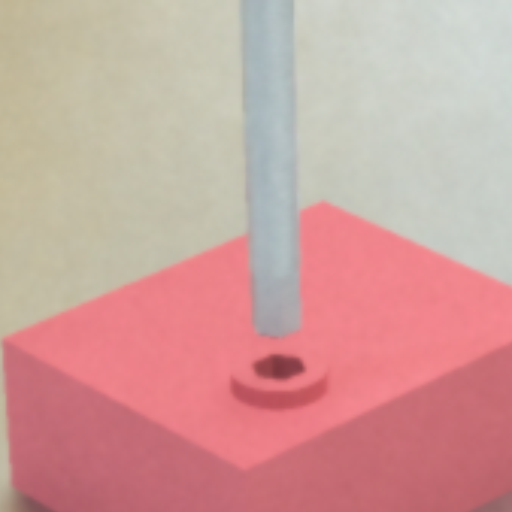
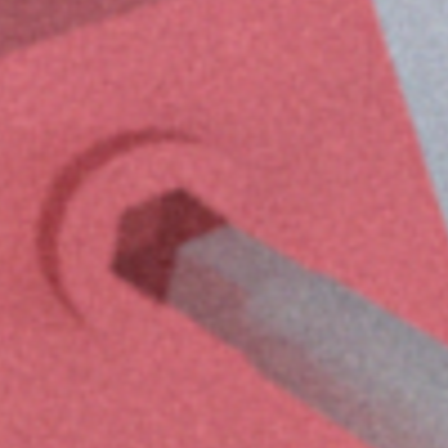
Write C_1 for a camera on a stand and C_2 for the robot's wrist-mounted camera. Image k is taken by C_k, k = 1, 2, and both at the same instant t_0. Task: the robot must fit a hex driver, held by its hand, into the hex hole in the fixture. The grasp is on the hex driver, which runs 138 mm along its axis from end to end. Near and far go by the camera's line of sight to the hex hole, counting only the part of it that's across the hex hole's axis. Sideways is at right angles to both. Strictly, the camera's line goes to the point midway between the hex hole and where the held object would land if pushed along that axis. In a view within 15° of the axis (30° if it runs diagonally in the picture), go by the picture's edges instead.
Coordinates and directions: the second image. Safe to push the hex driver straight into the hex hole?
Yes. It's lined up and straight, so push it straight in.
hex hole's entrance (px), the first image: [278, 367]
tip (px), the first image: [276, 328]
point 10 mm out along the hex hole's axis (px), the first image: [277, 305]
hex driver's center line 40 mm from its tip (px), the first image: [268, 70]
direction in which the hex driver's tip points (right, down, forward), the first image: [0.03, 0.90, 0.44]
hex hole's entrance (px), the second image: [170, 246]
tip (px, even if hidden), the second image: [219, 277]
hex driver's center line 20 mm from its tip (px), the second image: [383, 380]
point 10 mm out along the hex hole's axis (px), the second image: [246, 293]
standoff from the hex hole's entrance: 6.3 mm
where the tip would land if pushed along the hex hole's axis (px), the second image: [172, 248]
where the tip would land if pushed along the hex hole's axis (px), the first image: [277, 366]

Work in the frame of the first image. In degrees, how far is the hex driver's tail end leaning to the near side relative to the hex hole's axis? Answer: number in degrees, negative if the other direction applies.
-0.1

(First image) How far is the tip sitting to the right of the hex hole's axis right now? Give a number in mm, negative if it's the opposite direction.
-0.2
